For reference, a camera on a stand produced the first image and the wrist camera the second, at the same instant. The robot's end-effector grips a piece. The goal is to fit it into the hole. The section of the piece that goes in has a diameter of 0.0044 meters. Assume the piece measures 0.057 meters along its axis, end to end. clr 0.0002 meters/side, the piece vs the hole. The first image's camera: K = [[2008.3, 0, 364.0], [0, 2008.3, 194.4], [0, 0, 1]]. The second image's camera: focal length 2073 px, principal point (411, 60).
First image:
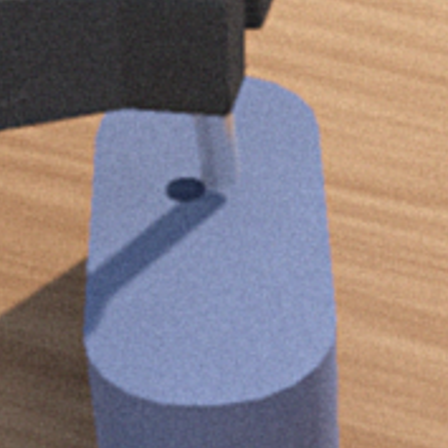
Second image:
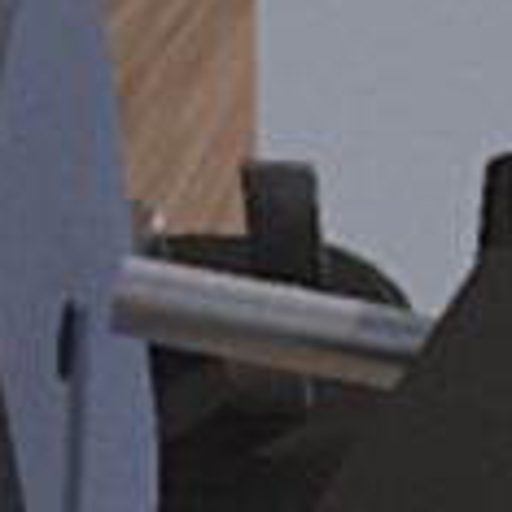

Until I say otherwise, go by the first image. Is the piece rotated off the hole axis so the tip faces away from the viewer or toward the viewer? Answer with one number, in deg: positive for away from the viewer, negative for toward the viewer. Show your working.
If it were straight, the piece would be seen about 53° from end-on
It's seen about 44° from end-on
Its back end leans 53 - 44 = 9° toward the viewer, so its tip points away from the viewer
So: +9
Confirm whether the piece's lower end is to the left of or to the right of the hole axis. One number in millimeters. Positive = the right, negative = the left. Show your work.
Tip at (220, 174), hole at (185, 189)
Gap along the axis ≈ 2.0 mm
Pushed straight in, it lands at (221, 188)
Its miss has a component of 35.9 px to the right
Scale that way ≈ 8.99 px/mm
Offset = 35.9 / 8.99 = 4.0 mm
So: +4.0
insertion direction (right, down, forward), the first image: [0.01, 0.79, 0.61]
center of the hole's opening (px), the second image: (67, 343)
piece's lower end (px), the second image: (119, 294)
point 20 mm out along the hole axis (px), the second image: (440, 364)
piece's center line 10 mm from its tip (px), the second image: (297, 329)
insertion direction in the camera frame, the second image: [-1.00, -0.05, 0.07]
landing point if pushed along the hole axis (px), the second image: (82, 292)
